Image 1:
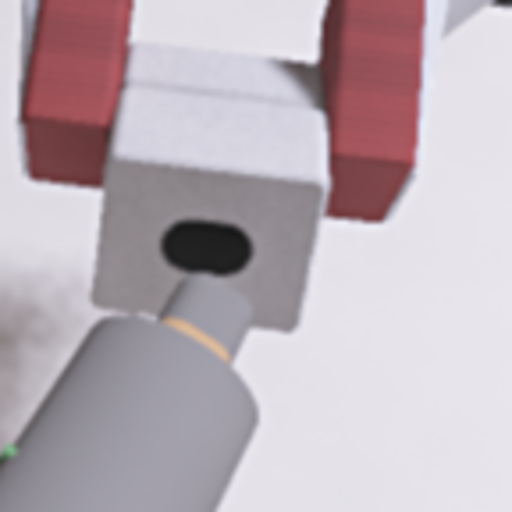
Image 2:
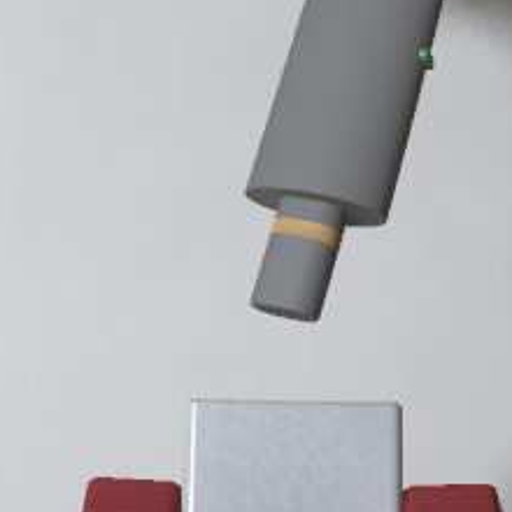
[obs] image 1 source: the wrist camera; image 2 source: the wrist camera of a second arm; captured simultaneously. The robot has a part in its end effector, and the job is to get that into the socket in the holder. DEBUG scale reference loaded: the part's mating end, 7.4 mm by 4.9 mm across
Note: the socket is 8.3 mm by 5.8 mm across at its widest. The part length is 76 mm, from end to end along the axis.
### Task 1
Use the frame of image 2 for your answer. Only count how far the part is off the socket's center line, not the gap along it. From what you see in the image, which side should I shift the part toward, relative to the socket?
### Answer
The right
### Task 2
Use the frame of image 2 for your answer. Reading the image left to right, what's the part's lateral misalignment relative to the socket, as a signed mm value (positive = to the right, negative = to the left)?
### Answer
-1.1 mm
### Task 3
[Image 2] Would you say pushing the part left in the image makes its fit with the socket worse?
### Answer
Yes
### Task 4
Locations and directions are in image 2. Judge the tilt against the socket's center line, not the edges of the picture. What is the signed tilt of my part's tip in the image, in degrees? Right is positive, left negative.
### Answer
-15°
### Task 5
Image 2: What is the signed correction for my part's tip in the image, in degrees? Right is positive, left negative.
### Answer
15°
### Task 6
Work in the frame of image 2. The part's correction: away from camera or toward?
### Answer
Away from the camera.
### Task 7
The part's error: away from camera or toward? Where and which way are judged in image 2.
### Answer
Toward the camera.
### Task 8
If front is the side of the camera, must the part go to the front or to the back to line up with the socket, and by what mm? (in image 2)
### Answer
To the back, 0.9 mm.
